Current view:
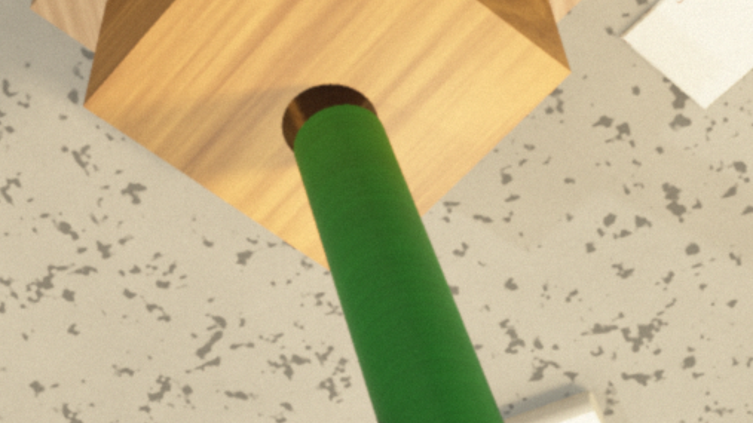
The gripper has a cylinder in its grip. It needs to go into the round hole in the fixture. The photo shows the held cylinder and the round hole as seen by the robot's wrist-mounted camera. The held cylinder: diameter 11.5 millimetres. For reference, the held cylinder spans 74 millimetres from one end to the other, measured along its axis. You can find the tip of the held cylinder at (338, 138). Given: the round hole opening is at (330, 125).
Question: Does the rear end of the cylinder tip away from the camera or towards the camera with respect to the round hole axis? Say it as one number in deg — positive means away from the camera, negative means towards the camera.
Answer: 3

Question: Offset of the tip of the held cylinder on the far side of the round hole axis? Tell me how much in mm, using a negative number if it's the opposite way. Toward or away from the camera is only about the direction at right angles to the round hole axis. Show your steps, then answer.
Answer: Tip at (338, 138), round hole at (330, 125)
Gap along the axis ≈ 4.1 mm
Pushed straight in, it lands at (337, 121)
Its miss has a component of 4.0 px towards the camera
Scale that way ≈ 6.89 px/mm
Offset = 4.0 / 6.89 = 0.6 mm
=> -0.6

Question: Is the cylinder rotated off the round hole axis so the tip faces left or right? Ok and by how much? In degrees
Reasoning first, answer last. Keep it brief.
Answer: Tip at (338, 138)
30 mm back along its center line: (394, 295)
If it were straight, that would be at (345, 289)
The difference has a component of 48.6 px right
At about 9.48 px/mm, that's 48.6 / 9.48 = 5.1 mm
Its rear end leans asin(5.1 / 30) = 10° that way, so its tip points left
=> 10 degrees left
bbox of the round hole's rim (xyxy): [281, 83, 378, 166]
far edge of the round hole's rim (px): (332, 166)
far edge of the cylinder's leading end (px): (339, 168)
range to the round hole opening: 19.8 cm
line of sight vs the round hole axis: 31 degrees
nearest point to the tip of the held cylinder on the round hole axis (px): (331, 143)
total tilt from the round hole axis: 10 degrees
